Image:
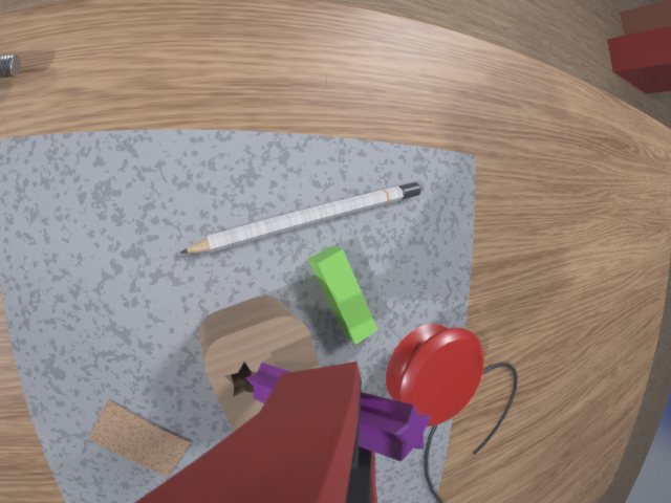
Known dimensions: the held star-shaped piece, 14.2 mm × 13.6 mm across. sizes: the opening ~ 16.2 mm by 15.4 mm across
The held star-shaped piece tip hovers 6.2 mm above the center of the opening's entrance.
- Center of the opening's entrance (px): (244, 380)
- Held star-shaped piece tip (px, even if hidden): (261, 380)
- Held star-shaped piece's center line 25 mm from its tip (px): (300, 396)
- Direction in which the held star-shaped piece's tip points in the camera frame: [-0.66, 0.08, 0.75]
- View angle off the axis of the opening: 29°
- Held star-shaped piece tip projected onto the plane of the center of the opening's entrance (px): (258, 374)

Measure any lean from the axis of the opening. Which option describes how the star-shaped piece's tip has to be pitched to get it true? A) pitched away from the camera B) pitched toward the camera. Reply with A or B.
B

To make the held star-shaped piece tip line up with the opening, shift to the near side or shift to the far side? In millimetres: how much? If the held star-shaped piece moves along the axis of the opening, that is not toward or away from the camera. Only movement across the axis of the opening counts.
0.4 mm to the far side

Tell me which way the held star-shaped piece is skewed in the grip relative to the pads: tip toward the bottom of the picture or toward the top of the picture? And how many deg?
2° down

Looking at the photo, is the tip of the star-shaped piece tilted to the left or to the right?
To the left.

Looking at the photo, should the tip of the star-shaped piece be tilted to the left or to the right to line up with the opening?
To the right.
